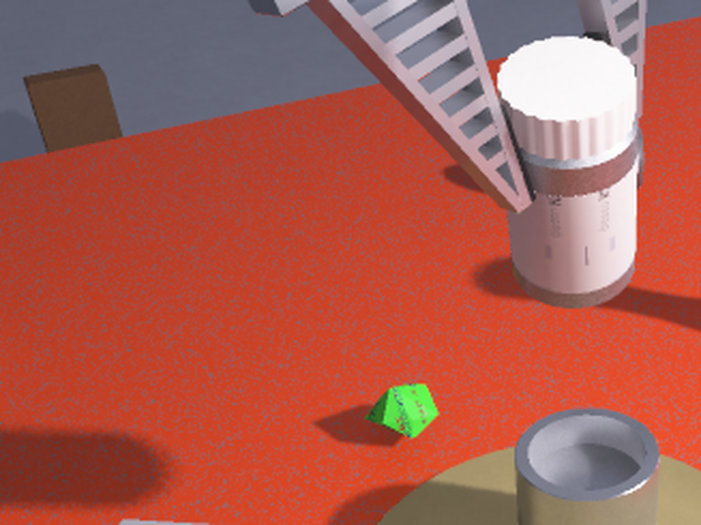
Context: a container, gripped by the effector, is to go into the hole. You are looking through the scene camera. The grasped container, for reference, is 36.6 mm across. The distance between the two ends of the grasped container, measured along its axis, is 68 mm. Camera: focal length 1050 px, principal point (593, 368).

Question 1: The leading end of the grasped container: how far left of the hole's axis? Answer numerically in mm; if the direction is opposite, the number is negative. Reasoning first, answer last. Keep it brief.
Bottom at (573, 267), hole at (587, 451)
Gap along the axis ≈ 63.2 mm
Pushed straight in, it lands at (576, 431)
Its miss has a component of 10.1 px left
Scale that way ≈ 3.01 px/mm
Offset = 10.1 / 3.01 = 3.4 mm
=> 3.4
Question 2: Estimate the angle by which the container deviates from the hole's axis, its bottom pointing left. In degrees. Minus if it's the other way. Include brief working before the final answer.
Bottom at (573, 267)
50 mm back along its center line: (568, 135)
If it were straight, that would be at (571, 108)
The difference has a component of 2.6 px left
At about 3.72 px/mm, that's 2.6 / 3.72 = 0.7 mm
Its rear end leans asin(0.7 / 50) = 1° that way, so its bottom points right
=> -1
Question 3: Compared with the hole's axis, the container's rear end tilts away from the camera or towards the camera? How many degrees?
16° towards
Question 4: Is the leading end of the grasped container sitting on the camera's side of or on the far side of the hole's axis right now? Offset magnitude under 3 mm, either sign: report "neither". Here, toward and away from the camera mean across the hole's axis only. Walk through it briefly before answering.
Bottom at (573, 267), hole at (587, 451)
Gap along the axis ≈ 63.2 mm
Pushed straight in, it lands at (576, 431)
Its miss has a component of 19.4 px away from the camera
Scale that way ≈ 1.91 px/mm
Offset = 19.4 / 1.91 = 10.2 mm
=> far side
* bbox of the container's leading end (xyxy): [519, 229, 627, 308]
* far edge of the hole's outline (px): (586, 415)
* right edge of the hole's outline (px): (645, 450)
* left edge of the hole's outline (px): (528, 452)
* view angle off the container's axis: 44°
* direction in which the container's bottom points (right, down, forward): [0.01, 0.62, 0.78]
